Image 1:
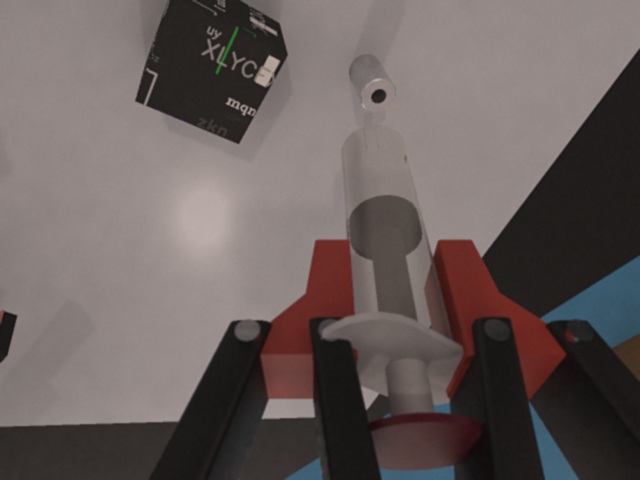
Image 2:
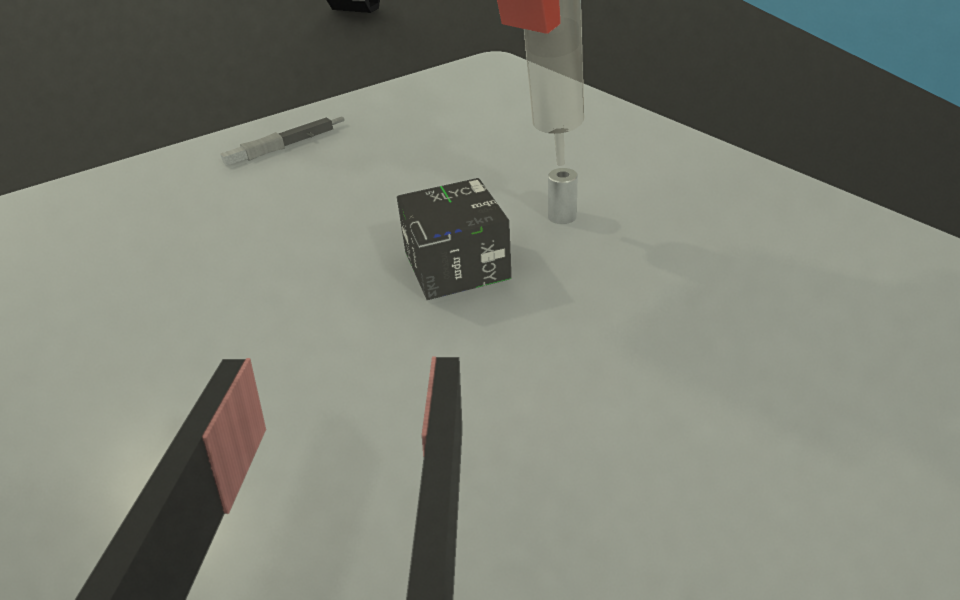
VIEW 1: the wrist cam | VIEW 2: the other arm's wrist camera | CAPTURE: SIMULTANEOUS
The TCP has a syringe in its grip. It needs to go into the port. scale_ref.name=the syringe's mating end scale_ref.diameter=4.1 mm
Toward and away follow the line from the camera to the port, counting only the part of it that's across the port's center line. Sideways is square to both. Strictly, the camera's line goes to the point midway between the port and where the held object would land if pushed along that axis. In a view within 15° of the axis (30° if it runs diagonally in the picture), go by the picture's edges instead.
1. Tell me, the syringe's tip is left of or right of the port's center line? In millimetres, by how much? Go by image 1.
6.4 mm left
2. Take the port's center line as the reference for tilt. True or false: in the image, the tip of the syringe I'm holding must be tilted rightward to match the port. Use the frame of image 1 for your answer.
False
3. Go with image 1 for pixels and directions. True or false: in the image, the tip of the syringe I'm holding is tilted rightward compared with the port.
True
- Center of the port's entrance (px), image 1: [378, 96]
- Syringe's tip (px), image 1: [367, 116]
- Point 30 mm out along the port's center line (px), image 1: [403, 143]
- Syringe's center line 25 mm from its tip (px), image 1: [374, 161]
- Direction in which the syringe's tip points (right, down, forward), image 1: [0.00, -0.73, 0.69]
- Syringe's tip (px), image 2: [560, 163]
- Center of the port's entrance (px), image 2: [562, 174]
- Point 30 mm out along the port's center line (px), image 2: [564, 106]
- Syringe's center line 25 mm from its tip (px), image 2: [557, 109]
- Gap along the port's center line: 8.4 mm
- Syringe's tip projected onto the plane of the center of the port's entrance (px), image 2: [560, 181]
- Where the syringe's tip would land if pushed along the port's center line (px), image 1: [362, 104]
